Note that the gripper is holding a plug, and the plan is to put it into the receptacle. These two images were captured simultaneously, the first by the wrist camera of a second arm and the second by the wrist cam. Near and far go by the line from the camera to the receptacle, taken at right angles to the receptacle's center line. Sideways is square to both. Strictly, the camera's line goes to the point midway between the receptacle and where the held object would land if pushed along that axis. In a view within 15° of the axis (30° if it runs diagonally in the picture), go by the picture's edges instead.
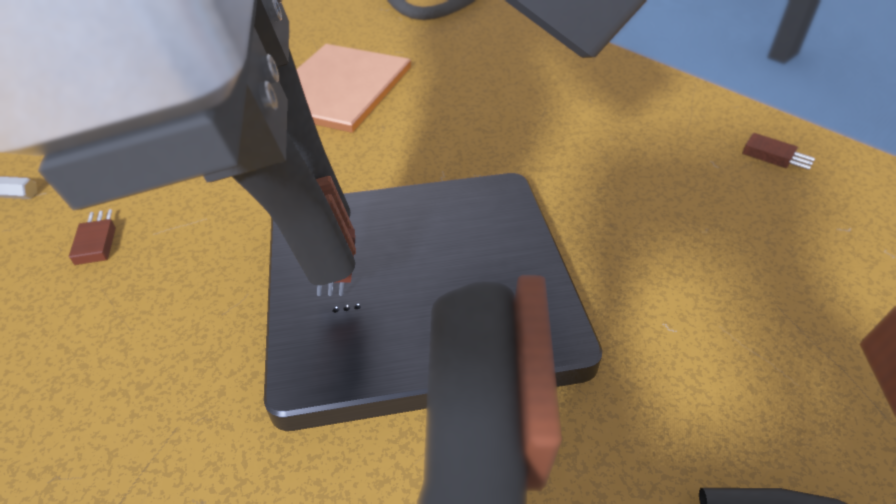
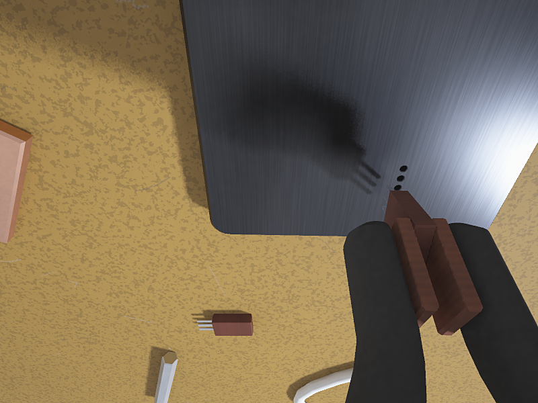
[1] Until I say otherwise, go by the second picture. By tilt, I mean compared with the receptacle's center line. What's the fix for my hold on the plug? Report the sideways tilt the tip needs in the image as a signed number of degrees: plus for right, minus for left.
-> 6.1°

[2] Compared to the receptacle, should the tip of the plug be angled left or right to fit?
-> Right.

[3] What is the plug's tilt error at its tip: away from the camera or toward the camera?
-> The tip is off by 9.9° away from the camera.

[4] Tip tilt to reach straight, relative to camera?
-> 9.9° toward the camera.

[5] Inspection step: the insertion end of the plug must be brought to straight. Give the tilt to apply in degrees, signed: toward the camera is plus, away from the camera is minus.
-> 9.9°

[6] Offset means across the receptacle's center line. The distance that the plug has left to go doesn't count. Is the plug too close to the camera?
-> No.

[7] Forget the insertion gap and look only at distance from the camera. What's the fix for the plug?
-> Move it toward the camera.

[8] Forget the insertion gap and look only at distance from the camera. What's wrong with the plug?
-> Too far from the camera.

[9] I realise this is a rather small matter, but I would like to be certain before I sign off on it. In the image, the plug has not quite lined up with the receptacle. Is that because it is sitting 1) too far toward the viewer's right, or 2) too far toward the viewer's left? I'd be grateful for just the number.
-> 2
